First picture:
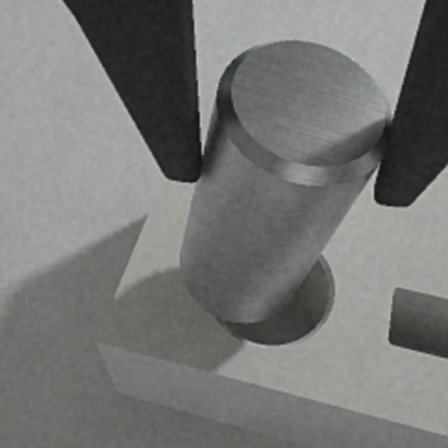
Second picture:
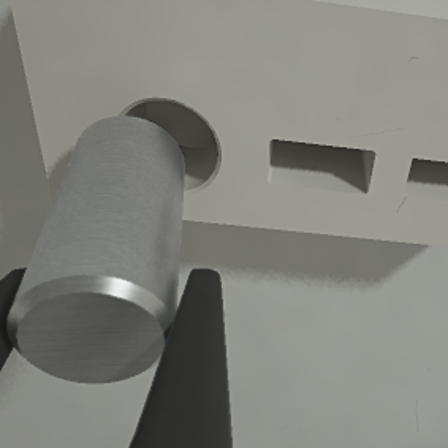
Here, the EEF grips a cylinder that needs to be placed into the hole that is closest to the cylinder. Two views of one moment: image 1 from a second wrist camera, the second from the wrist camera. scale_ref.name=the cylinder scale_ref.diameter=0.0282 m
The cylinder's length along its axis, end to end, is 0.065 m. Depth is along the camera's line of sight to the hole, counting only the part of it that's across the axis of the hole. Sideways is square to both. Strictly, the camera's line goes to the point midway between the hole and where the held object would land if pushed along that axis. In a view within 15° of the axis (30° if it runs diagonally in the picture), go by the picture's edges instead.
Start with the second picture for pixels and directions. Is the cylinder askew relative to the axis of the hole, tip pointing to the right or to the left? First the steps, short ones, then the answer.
Tip at [131, 160]
50 mm back along its center line: [105, 285]
If it were straight, that would be at [56, 278]
The difference has a component of 46.0 px to the right
At about 5.42 px/mm, that's 46.0 / 5.42 = 8.5 mm
Its tail end leans asin(8.5 / 50) = 10° that way, so its tip points to the left
So: left
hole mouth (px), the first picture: [270, 285]
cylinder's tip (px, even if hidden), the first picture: [238, 265]
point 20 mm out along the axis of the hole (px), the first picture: [274, 244]
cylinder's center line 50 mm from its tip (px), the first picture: [287, 150]
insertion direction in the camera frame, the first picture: [-0.01, 0.65, 0.76]
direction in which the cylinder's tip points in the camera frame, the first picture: [-0.17, 0.58, 0.79]
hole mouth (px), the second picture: [166, 150]
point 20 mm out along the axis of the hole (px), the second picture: [147, 185]
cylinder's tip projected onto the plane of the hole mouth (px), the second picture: [139, 149]
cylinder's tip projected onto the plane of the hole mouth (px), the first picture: [238, 279]
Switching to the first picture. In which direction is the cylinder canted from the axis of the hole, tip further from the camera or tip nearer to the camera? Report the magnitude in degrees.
further, 4°
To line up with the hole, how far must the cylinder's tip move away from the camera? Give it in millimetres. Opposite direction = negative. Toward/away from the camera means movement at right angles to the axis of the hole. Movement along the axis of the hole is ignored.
-0.9
